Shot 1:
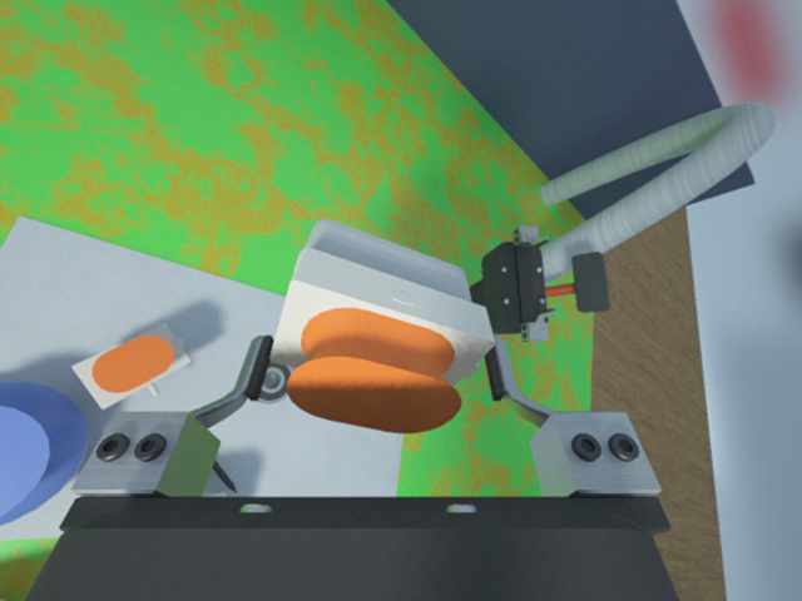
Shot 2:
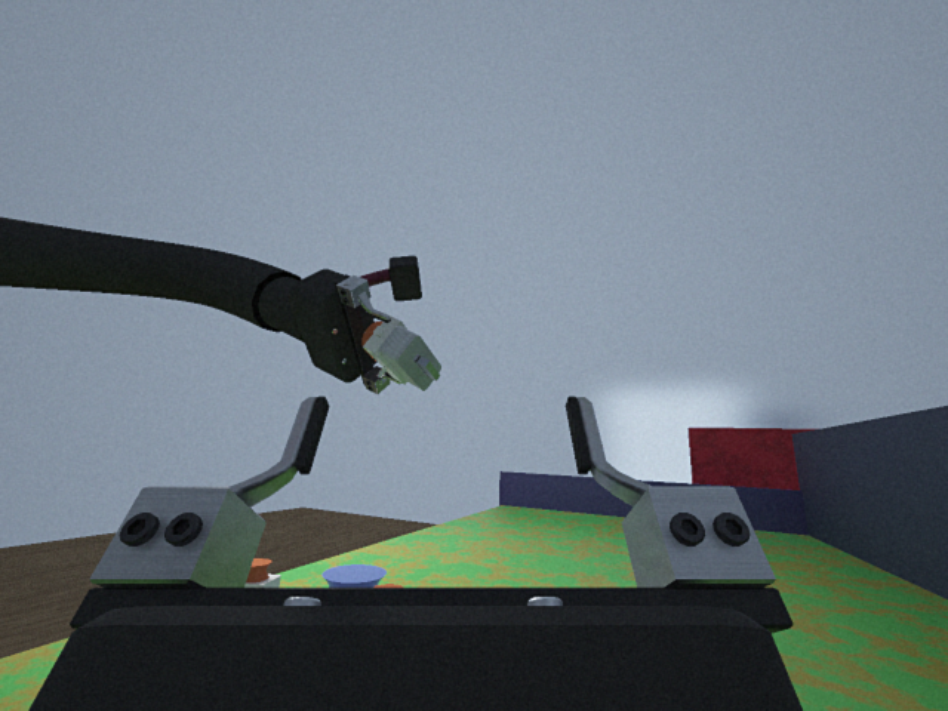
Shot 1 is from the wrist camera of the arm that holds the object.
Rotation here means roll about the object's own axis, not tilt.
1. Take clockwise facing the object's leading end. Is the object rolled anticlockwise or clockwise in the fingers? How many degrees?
anticlockwise, 23.5 deg
